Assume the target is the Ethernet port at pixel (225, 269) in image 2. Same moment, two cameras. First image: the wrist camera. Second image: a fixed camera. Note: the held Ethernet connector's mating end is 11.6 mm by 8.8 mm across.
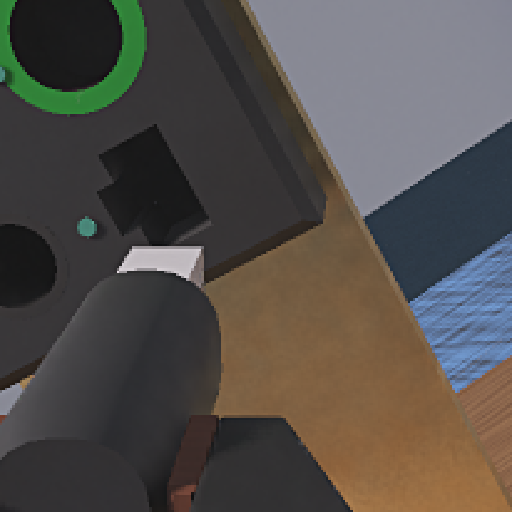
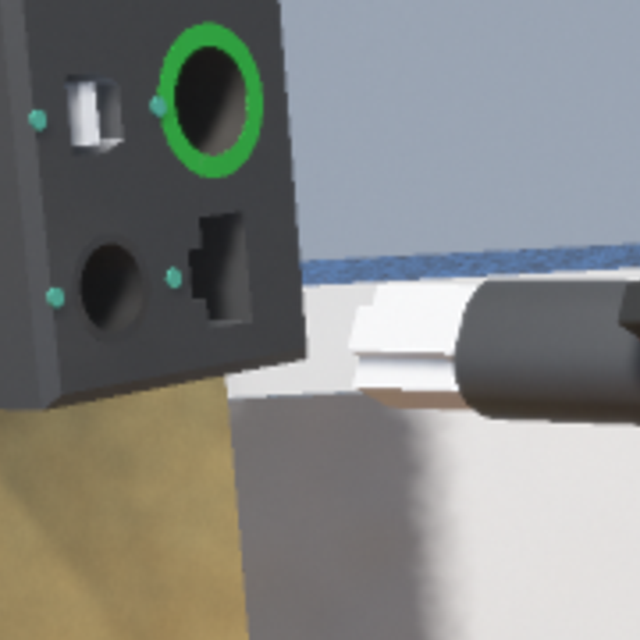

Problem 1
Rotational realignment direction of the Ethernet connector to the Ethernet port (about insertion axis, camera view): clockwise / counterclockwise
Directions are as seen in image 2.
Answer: counterclockwise

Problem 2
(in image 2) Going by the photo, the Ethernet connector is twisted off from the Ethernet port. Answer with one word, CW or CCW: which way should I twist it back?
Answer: CCW

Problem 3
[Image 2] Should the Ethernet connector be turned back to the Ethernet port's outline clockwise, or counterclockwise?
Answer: counterclockwise

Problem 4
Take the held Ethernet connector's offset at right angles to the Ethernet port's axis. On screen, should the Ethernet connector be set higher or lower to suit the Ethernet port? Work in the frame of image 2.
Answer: higher

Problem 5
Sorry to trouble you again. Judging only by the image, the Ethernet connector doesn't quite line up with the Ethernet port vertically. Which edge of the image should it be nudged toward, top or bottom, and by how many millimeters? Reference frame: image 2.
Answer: Top, 7.9 mm

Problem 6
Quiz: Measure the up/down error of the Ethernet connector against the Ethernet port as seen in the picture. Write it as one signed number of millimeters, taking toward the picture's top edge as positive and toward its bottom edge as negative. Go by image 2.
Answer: -7.9 mm

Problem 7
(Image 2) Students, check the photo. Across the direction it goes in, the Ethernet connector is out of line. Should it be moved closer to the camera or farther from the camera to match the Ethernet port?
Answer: Closer
